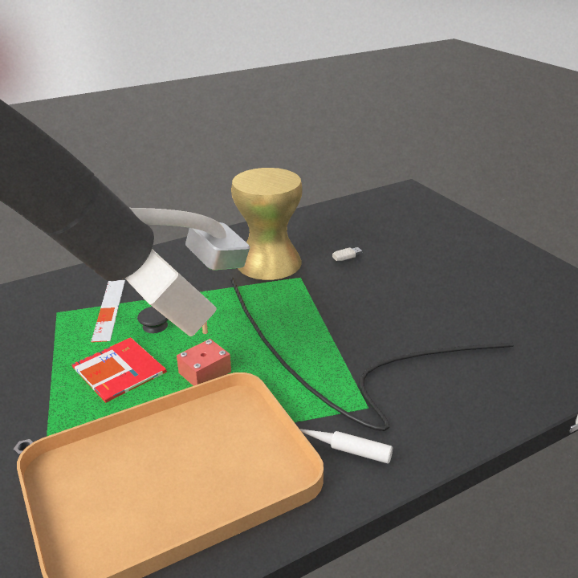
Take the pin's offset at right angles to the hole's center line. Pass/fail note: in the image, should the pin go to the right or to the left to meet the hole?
To the left
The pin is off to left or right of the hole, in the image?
Right
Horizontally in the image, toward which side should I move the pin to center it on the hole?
The left.
